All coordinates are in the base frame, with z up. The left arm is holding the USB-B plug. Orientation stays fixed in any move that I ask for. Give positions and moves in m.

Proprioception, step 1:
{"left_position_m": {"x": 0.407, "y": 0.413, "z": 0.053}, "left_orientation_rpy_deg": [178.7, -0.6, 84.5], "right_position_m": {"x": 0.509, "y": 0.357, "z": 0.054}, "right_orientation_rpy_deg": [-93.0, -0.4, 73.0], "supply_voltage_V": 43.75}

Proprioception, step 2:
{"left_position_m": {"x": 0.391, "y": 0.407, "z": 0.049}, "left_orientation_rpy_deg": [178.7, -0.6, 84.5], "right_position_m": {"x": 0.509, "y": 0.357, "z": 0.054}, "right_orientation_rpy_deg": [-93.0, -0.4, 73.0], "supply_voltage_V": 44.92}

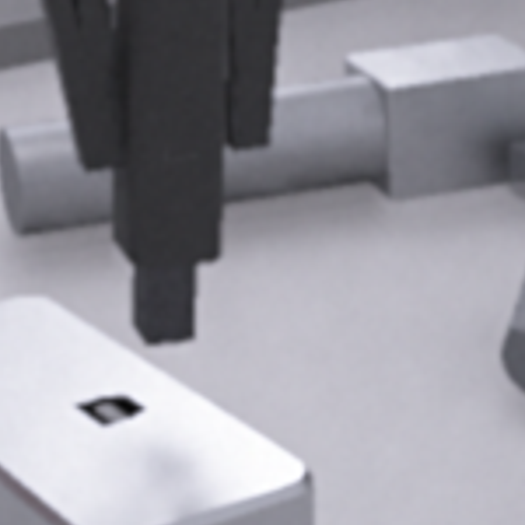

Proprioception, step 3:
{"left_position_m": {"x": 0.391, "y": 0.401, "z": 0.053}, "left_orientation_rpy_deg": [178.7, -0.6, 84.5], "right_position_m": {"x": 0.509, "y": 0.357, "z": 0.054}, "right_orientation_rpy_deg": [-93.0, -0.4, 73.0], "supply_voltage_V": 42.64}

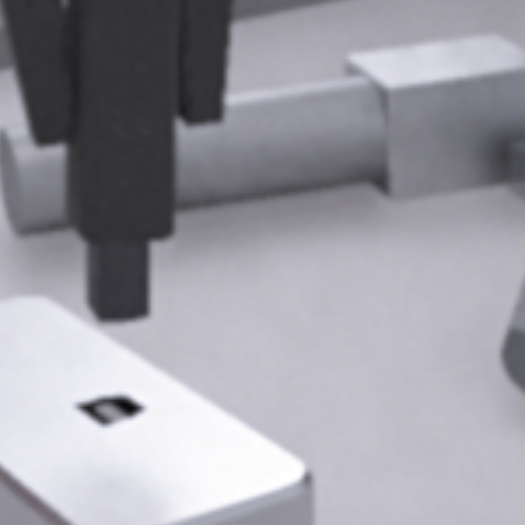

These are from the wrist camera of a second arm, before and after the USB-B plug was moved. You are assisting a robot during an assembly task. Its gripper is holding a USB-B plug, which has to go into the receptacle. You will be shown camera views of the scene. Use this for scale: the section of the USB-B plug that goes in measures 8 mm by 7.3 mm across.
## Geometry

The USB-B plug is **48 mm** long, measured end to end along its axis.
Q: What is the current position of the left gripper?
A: {"x": 0.391, "y": 0.401, "z": 0.053}
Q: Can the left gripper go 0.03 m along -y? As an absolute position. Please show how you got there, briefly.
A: Now at {"x": 0.391, "y": 0.401, "z": 0.053}
Move by {"x": 0.000, "y": -0.030, "z": 0.000}
x: 0.391 + 0.000 = 0.391
y: 0.401 - 0.030 = 0.371
z: 0.053 + 0.000 = 0.053
So: {"x": 0.391, "y": 0.371, "z": 0.053}
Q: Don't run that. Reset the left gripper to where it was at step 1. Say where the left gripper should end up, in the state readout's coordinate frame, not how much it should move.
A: {"x": 0.407, "y": 0.413, "z": 0.053}
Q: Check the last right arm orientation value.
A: [-93.0, -0.4, 73.0]
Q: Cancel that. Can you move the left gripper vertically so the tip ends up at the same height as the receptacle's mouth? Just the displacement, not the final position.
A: {"x": 0.000, "y": 0.000, "z": -0.015}
